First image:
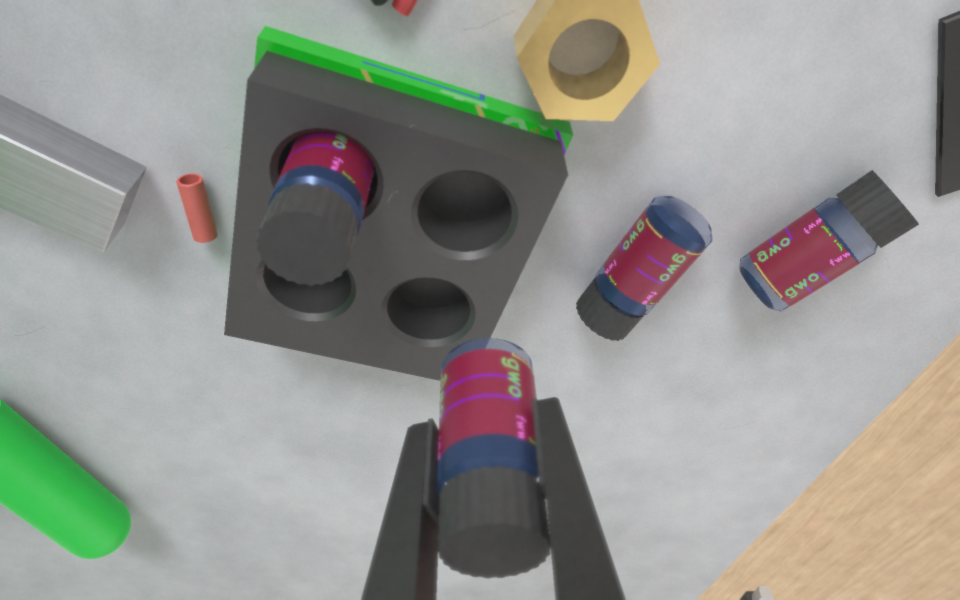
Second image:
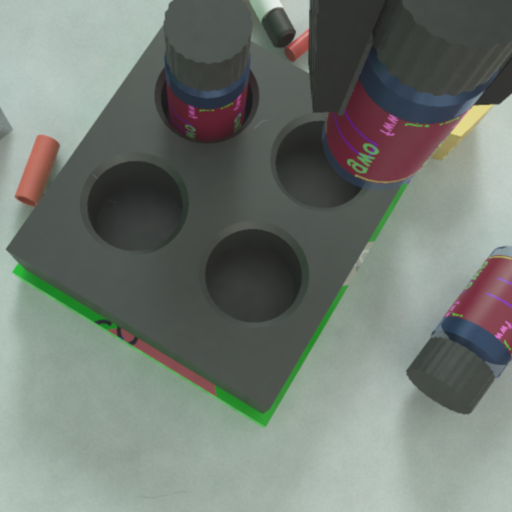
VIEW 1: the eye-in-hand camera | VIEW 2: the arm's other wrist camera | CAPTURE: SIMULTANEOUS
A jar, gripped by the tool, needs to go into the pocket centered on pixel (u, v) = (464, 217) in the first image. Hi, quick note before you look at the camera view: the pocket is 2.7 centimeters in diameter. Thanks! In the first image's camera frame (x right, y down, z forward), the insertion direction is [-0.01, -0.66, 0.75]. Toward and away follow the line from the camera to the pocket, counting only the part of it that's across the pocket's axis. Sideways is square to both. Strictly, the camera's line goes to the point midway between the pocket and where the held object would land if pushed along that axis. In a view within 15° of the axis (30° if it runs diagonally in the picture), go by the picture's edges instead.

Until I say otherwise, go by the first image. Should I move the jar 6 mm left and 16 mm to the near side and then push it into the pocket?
Yes. It's already straight, so go ahead.

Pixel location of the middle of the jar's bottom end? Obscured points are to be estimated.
[486, 364]

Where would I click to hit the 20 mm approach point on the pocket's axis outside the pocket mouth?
[463, 260]

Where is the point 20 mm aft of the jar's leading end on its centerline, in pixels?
[489, 429]

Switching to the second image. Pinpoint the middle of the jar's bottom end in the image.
[372, 144]

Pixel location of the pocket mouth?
[323, 161]

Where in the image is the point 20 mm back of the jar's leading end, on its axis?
[403, 92]

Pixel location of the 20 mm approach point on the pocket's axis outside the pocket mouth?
[338, 125]

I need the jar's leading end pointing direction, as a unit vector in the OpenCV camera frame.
[-0.04, 0.18, 0.98]

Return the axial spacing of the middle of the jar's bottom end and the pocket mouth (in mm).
42

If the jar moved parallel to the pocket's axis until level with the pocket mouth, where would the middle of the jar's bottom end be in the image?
[332, 215]

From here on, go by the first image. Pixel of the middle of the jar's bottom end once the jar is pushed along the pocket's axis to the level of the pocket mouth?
[484, 260]

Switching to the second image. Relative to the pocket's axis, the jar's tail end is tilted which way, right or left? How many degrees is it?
0.9° right

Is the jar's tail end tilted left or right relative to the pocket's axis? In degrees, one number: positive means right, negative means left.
0.9
